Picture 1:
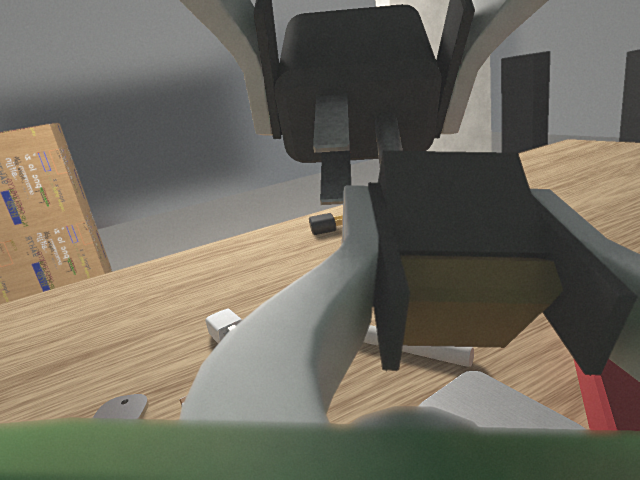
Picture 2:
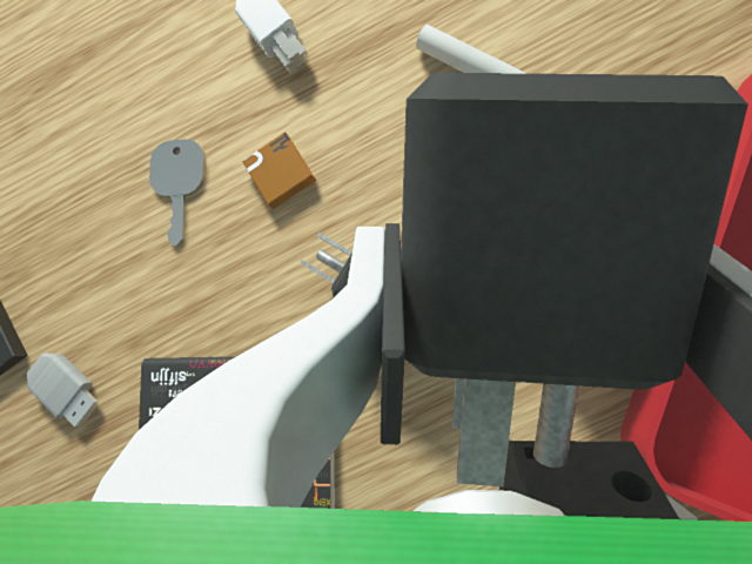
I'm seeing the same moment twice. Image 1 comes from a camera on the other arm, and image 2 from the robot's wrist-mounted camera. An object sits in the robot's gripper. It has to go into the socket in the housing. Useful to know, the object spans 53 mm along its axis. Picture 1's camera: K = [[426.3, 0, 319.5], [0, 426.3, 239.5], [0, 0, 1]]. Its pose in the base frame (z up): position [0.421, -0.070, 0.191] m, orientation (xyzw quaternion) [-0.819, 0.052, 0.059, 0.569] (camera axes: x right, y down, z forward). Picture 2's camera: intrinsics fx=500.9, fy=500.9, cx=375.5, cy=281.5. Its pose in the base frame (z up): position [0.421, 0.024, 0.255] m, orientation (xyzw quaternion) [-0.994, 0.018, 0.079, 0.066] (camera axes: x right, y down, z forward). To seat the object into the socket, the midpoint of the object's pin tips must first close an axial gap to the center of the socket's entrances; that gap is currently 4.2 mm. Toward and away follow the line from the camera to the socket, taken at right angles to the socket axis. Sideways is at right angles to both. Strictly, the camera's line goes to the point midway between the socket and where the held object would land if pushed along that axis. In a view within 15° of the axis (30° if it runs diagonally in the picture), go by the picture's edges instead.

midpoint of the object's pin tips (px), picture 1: (361, 176)
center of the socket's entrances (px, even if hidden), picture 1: (436, 188)
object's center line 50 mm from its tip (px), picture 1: (353, 56)
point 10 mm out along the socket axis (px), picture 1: (429, 148)
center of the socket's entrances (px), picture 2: (592, 485)
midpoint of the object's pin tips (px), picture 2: (509, 456)
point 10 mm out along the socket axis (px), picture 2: (608, 437)
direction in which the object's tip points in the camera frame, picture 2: [-0.02, 0.94, 0.33]
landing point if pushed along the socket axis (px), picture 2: (505, 475)
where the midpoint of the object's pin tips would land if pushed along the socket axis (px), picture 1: (362, 193)
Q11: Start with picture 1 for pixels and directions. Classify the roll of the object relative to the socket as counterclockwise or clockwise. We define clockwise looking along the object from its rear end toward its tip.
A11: clockwise
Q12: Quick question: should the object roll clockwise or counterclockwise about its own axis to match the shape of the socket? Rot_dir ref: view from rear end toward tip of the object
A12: counterclockwise
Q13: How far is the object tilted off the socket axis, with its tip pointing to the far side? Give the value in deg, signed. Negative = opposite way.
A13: -9
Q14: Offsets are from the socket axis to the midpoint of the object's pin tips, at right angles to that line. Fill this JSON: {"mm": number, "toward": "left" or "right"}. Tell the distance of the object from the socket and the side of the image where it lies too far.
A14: {"mm": 13.0, "toward": "left"}
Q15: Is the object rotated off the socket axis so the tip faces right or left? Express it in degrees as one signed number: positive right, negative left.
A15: 2
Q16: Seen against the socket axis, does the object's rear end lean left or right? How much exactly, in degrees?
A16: left, 2 degrees
